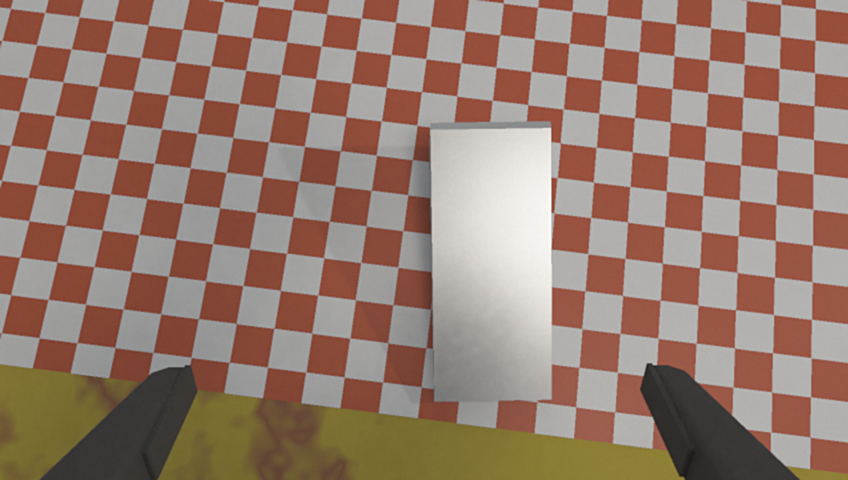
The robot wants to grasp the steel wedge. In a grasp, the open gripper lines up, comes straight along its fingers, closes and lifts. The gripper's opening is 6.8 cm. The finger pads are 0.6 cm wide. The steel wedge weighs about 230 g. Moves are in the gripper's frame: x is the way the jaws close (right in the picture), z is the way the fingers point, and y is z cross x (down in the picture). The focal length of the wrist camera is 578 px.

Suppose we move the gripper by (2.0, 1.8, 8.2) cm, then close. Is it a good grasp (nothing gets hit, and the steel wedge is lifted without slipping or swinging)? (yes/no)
yes

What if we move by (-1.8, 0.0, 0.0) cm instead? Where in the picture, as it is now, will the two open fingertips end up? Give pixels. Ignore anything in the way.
(76, 378) and (525, 376)

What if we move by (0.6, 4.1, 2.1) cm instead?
(293, 449) and (603, 448)
